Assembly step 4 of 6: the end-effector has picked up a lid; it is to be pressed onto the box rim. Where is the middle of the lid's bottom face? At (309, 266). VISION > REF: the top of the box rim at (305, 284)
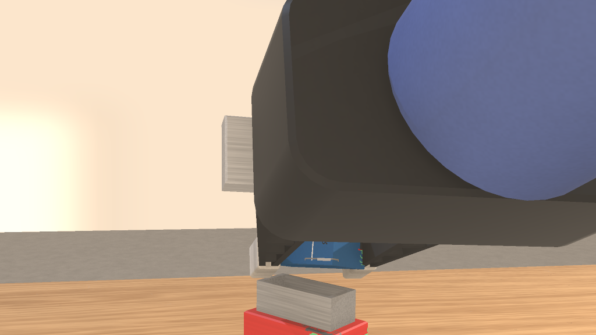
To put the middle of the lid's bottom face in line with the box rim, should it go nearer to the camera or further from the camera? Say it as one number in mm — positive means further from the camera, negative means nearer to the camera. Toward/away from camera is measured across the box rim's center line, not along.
-1.4
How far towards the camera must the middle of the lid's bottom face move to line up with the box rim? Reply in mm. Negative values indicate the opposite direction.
1.4
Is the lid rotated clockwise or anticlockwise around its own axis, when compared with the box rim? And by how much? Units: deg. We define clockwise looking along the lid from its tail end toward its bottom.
clockwise, 6°
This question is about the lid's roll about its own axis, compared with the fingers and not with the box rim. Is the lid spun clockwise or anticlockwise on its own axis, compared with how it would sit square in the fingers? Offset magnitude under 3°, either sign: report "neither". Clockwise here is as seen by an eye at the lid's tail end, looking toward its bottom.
anticlockwise
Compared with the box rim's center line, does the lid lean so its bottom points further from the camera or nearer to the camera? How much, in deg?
nearer, 16°
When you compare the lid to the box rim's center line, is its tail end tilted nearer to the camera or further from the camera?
further
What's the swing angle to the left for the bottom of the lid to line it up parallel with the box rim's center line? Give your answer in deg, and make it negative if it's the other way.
-3
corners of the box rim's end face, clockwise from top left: (256, 280), (282, 273), (355, 289), (331, 298)
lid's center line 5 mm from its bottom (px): (310, 253)
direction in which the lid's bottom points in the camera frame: [-0.08, 0.98, -0.21]
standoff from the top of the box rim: 7.1 mm
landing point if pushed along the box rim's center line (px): (309, 283)
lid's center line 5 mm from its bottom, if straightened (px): (309, 253)
